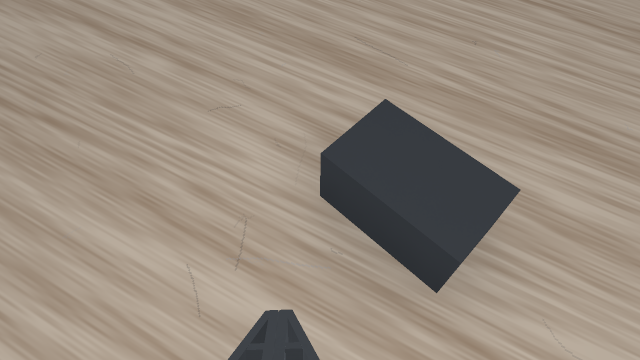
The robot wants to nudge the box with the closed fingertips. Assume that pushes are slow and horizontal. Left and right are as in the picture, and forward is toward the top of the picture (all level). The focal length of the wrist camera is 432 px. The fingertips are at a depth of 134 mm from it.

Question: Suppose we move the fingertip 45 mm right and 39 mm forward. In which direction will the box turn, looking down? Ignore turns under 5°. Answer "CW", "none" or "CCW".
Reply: CCW
